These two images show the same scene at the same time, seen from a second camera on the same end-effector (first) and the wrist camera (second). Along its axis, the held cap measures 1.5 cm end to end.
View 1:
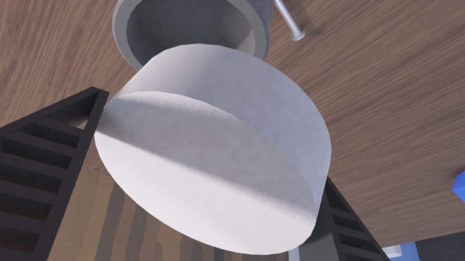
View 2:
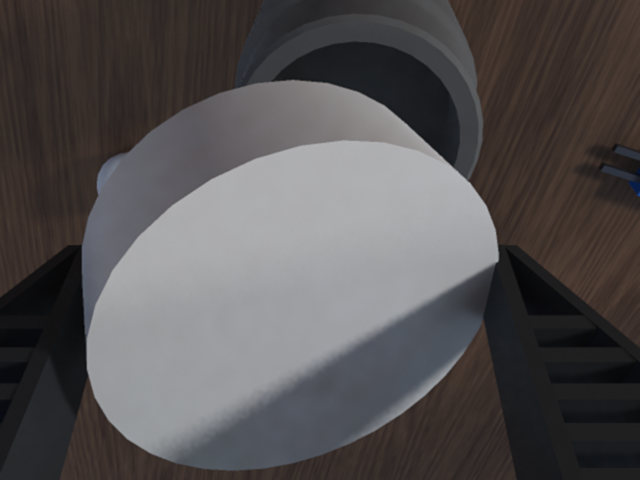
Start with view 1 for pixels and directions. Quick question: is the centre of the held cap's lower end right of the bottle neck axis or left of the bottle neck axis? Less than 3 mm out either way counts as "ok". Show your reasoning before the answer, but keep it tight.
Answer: Leading end at (225, 135), bottle neck at (191, 45)
Gap along the axis ≈ 26.5 mm
Pushed straight on, it lands at (230, 54)
Its miss has a component of 39.5 px right
Scale that way ≈ 3.72 px/mm
Offset = 39.5 / 3.72 = 10.6 mm
Answer: Right

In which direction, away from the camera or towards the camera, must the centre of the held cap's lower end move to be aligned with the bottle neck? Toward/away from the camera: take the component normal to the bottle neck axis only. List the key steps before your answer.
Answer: View 1: leading end at (225, 135), bottle neck at (191, 45)
View 2: leading end at (274, 253), bottle neck at (354, 145)
Let g be the gap along the axis, d the offset away from view 1's camera, and s the offset to the right in view 1
s ≈ 10.6 mm
In view 1 it looks 18.6 mm out along the axis: 0.68 g + 0.73 d - 0.06 s = 18.6
In view 2 it looks 13.9 mm out along the axis: 0.46 g - 0.84 d + 0.28 s = 13.9
Solving: g = 26.6 mm, d = 1.6 mm
Answer: Towards

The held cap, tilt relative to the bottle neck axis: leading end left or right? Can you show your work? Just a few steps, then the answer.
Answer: Leading end at (225, 135)
10 mm back along its center line: (207, 167)
If it were straight, that would be at (223, 175)
The difference has a component of 16.7 px left
At about 4.73 px/mm, that's 16.7 / 4.73 = 3.5 mm
Its back end leans asin(3.5 / 10) = 20° that way, so its leading end points right
Answer: Right

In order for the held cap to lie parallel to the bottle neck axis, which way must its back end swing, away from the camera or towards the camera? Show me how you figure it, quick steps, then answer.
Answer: If it were straight, the held cap would be seen about 57° from end-on
It's seen about 50° from end-on
Its back end leans 57 - 50 = 7° towards the camera, so its leading end points away from the camera
Answer: Away
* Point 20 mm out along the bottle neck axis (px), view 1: (182, 104)
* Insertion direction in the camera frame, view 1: [0.04, -0.83, 0.56]
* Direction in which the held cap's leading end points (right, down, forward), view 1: [0.37, -0.66, 0.66]
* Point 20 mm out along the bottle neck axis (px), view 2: (355, 213)
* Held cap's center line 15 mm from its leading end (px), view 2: (311, 331)
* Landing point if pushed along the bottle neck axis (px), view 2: (291, 155)

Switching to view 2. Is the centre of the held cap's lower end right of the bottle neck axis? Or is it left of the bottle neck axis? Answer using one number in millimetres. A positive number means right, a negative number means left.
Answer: -10.3

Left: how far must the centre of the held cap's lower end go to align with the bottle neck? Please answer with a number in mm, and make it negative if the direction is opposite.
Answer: -10.3

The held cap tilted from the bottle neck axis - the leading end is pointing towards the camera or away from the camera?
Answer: Away
